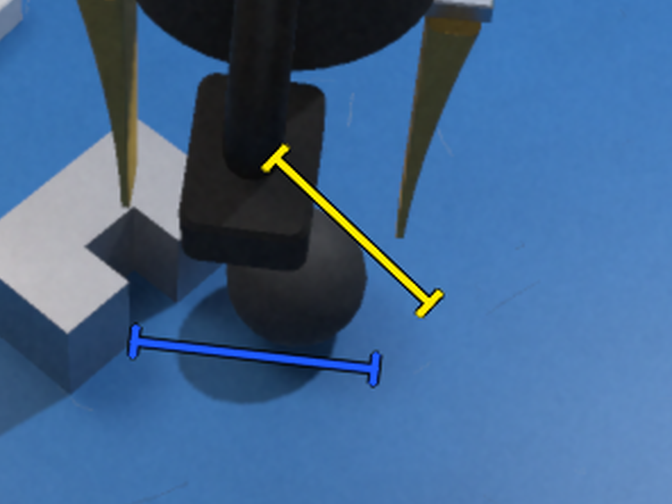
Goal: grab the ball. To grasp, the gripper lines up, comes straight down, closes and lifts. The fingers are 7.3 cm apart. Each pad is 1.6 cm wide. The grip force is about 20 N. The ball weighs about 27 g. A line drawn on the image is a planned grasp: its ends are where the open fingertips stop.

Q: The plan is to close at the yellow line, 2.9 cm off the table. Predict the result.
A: It slips out as the fingers close.
